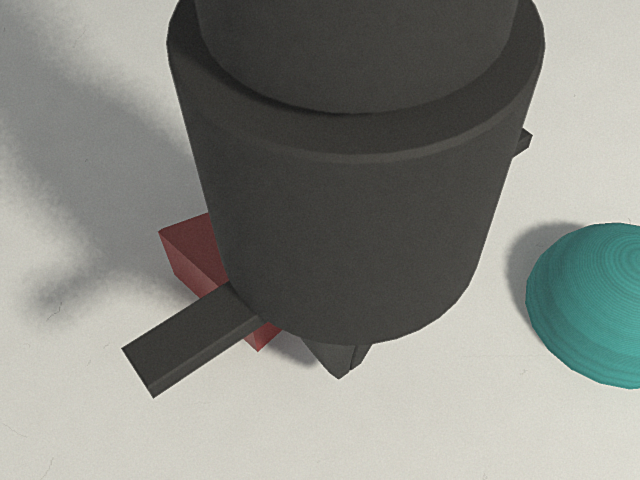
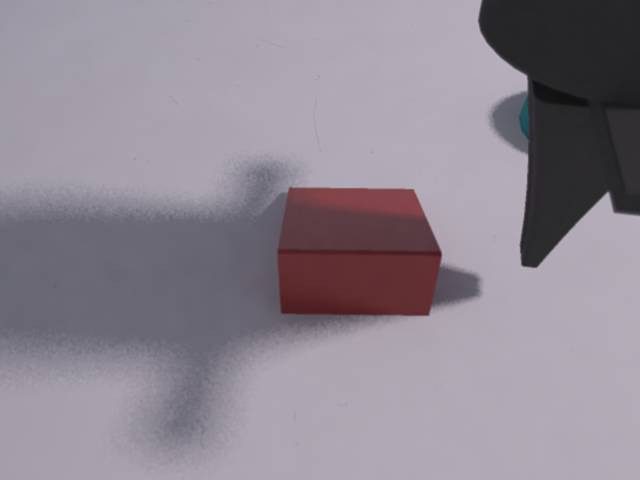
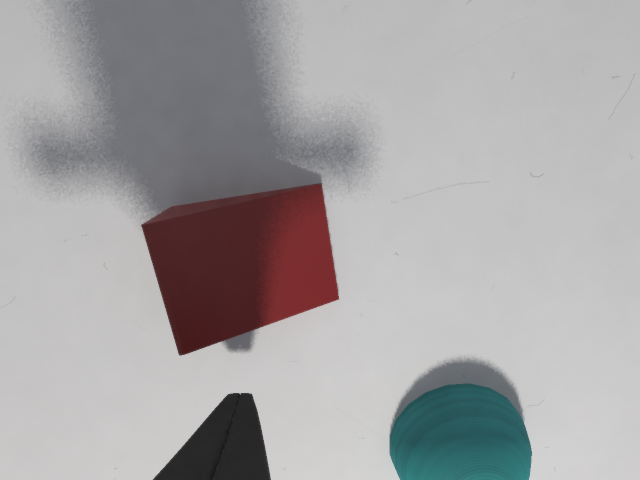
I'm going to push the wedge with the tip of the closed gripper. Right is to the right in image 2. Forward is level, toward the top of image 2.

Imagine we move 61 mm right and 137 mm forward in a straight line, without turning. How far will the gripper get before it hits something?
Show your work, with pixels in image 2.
Path of the gripper's tip: (527, 257) to (588, 52)
Height above the table: 15 mm to 15 mm
After 77 mm, a finger hits the dome at (569, 124).
Answer: About 77 mm
